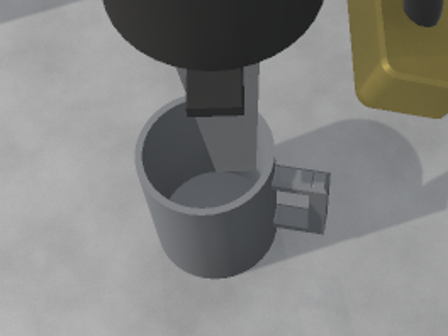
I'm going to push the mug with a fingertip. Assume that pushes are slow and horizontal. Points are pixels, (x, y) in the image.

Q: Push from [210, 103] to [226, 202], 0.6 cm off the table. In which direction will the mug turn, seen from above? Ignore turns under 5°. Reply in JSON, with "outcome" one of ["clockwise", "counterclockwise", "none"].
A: {"outcome": "none"}
